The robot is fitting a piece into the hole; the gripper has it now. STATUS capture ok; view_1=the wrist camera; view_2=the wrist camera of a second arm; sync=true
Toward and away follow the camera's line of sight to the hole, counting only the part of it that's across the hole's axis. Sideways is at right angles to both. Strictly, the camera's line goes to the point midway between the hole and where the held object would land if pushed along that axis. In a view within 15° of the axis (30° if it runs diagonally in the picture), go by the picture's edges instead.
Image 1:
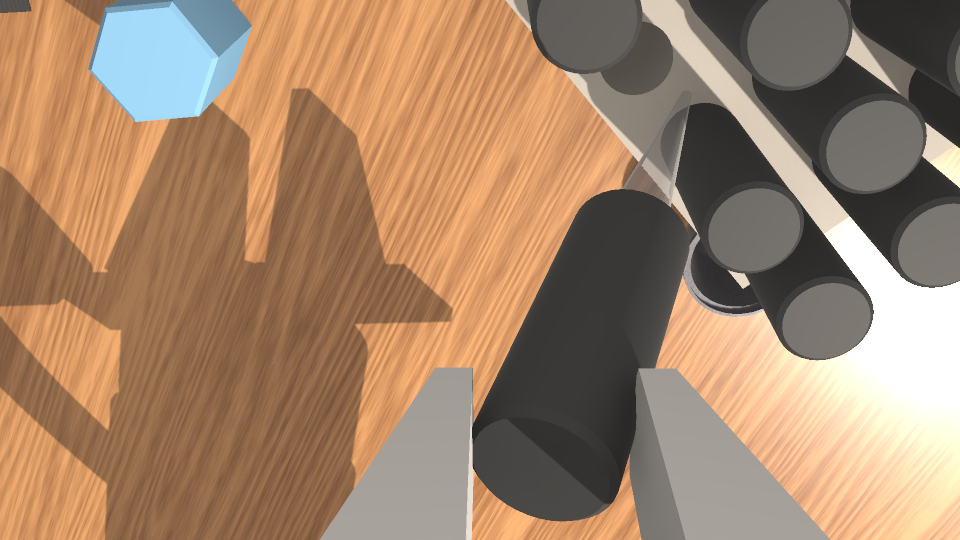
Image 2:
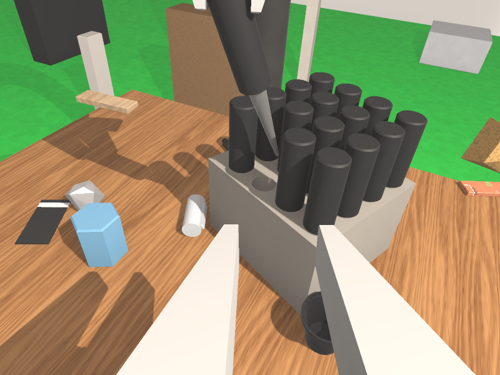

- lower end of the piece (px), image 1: (686, 95)
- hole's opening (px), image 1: (635, 58)
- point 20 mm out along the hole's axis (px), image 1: (648, 82)
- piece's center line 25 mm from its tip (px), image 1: (664, 151)
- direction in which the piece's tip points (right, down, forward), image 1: [0.33, -0.56, 0.76]
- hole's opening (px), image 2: (263, 183)
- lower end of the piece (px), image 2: (277, 155)
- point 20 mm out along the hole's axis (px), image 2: (266, 160)
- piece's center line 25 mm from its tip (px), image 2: (268, 126)
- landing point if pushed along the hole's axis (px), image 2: (273, 185)
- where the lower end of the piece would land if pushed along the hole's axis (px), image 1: (666, 64)

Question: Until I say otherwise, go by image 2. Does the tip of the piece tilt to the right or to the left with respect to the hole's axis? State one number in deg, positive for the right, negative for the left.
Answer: 18

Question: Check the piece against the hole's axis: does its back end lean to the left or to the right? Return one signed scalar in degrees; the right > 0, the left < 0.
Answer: -18

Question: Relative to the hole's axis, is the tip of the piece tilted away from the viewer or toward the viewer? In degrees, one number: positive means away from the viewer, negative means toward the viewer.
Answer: 11

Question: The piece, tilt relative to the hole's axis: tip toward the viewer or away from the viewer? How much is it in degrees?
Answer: 11 degrees away

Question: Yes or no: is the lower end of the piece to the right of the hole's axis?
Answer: yes

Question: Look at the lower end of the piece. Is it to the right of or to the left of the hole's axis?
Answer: right
